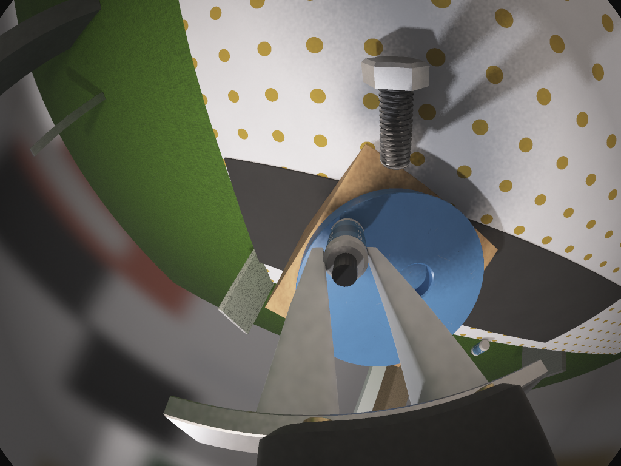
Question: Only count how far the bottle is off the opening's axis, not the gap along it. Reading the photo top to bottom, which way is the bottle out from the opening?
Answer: Toward the top
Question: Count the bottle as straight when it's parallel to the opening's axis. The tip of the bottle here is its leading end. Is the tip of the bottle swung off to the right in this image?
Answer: Yes.
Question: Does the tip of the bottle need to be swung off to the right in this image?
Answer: No.
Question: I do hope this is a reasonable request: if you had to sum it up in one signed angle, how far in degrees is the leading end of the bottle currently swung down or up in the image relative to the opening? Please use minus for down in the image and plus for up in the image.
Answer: +2°
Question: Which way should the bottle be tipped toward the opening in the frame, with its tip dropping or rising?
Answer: dropping
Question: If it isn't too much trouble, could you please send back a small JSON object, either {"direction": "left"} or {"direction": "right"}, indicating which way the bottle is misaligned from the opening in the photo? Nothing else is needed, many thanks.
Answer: {"direction": "left"}
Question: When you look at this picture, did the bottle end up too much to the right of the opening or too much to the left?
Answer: left
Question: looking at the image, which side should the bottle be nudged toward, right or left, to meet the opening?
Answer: right
